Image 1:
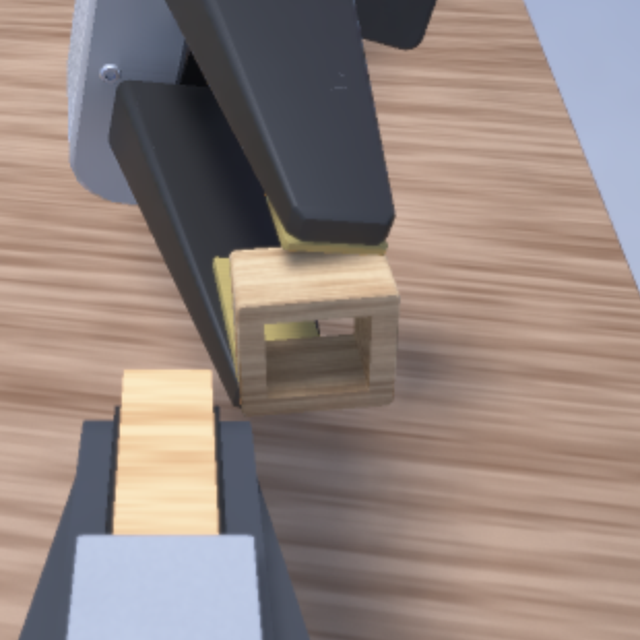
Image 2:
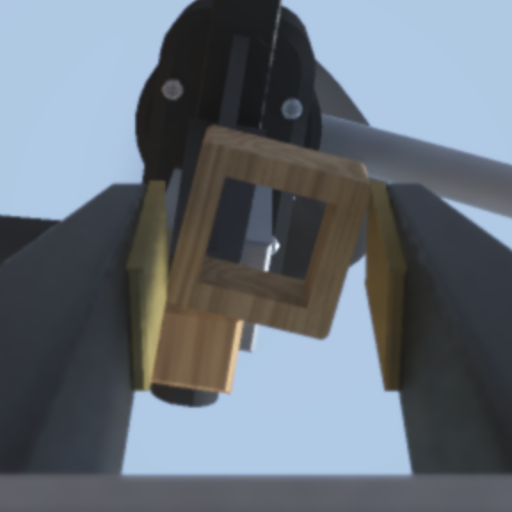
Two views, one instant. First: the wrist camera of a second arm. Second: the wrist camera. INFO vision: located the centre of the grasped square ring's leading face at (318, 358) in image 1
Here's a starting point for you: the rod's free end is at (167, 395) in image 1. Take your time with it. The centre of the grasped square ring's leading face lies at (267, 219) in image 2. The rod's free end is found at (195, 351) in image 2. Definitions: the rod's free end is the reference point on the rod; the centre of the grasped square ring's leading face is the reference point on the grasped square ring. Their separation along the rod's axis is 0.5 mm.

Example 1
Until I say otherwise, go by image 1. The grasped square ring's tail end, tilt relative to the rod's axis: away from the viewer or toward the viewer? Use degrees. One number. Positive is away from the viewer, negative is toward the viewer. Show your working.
Leading end at (318, 358)
10 mm back along its center line: (307, 307)
If it were straight, that would be at (309, 307)
The difference has a component of 0.2 px away from the viewer
At about 4.98 px/mm, that's 0.2 / 4.98 = 0.0 mm
Its tail end leans asin(0.0 / 10) = 0° that way
Answer: 0

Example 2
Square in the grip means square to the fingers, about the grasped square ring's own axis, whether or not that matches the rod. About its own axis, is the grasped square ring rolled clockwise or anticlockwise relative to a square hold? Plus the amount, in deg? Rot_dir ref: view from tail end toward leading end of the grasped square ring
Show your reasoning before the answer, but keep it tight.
Across its leading end, its midline runs from (239, 365) to (397, 352)
Square in the fingers, that would run from (240, 350) to (393, 366)
So it's rolled about 15° clockwise
Answer: clockwise, 15°

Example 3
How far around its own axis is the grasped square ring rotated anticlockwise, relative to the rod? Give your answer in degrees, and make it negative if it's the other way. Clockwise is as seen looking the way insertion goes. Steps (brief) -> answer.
Across its leading end, its midline runs from (239, 365) to (397, 352)
Matched to the rod, that would run from (239, 359) to (396, 357)
So it's rolled about 5° clockwise
Answer: -5

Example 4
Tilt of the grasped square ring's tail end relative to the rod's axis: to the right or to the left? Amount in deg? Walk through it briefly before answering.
Leading end at (318, 358)
10 mm back along its center line: (307, 307)
If it were straight, that would be at (309, 307)
The difference has a component of 1.7 px to the left
At about 6.78 px/mm, that's 1.7 / 6.78 = 0.3 mm
Its tail end leans asin(0.3 / 10) = 2° that way, so its leading end points to the right
Answer: left, 2°

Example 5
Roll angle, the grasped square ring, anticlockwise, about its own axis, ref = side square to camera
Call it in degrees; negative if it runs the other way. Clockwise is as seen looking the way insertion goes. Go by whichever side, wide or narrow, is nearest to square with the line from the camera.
9

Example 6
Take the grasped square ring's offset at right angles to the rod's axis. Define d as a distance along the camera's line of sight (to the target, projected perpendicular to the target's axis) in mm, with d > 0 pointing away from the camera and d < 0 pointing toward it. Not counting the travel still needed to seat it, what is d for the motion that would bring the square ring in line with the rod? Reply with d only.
4.7

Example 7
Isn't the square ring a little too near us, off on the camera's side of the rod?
Yes

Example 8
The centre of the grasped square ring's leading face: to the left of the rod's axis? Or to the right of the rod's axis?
right

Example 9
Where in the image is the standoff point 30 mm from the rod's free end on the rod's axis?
(168, 255)

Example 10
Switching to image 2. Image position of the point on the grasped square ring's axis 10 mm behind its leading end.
(266, 241)

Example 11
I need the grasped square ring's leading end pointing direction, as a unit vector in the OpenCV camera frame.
[0.01, -0.29, 0.96]

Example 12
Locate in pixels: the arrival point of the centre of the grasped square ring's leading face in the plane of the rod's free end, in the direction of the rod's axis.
(267, 218)

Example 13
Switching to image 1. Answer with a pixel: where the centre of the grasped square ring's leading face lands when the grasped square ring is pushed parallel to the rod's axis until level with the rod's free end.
(318, 361)
